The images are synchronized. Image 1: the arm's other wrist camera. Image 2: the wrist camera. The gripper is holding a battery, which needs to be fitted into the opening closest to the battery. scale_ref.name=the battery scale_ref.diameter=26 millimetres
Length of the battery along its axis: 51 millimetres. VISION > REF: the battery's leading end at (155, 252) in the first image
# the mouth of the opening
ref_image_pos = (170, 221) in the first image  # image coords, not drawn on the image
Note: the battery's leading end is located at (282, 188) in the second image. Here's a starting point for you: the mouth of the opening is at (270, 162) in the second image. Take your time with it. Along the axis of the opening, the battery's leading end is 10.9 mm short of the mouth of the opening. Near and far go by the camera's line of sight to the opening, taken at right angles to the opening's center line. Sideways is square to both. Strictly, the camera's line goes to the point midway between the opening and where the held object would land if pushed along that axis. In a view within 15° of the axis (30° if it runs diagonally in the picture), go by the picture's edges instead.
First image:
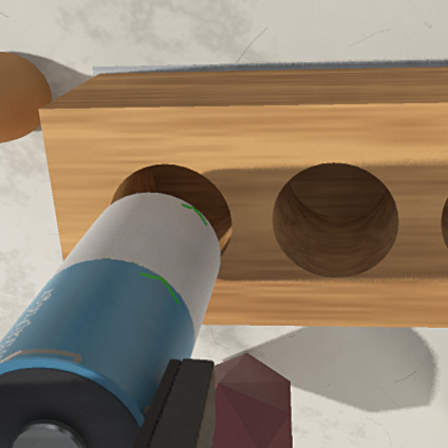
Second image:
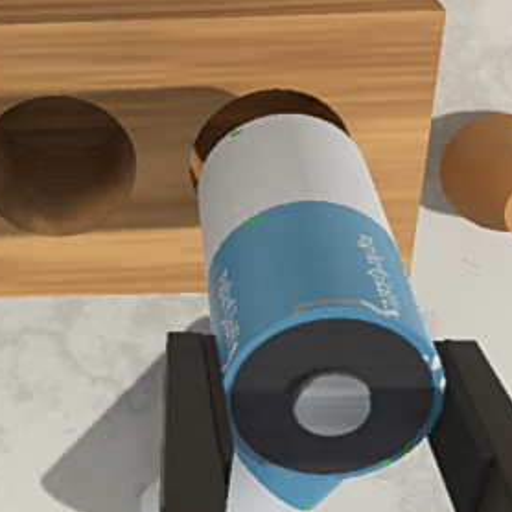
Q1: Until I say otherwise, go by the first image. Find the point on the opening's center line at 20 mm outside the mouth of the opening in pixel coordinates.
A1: (140, 269)
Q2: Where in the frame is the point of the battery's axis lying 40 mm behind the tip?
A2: (81, 392)
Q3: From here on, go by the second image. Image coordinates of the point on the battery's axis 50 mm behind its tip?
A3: (331, 400)
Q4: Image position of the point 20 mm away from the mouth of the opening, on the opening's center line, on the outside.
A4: (290, 226)
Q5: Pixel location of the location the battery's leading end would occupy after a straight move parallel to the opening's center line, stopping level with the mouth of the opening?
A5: (271, 155)
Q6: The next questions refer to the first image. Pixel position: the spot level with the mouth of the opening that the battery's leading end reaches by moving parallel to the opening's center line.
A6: (170, 227)
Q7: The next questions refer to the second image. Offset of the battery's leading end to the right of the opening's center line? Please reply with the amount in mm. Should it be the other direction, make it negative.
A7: 1
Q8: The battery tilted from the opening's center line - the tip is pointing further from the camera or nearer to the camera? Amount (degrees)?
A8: Further, 1°
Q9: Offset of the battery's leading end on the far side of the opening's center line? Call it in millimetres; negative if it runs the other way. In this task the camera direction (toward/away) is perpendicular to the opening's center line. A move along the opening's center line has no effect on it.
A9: -1
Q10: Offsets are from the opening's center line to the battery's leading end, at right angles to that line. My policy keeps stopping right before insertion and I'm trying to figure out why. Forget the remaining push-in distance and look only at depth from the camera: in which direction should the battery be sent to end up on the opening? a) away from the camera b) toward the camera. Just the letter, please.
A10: a
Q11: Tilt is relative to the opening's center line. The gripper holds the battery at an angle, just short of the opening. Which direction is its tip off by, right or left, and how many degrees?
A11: Right, 2 degrees
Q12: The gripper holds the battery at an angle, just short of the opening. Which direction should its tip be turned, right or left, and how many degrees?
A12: Left, 2 degrees
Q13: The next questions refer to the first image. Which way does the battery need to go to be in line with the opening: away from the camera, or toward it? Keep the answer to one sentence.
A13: It needs to go toward the camera.
